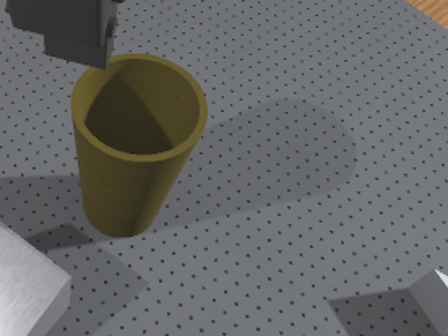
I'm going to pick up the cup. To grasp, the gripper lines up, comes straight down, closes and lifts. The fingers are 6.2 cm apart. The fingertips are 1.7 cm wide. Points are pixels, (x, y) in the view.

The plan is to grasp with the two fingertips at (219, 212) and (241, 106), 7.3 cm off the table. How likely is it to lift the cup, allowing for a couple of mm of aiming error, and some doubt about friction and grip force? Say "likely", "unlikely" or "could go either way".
unlikely
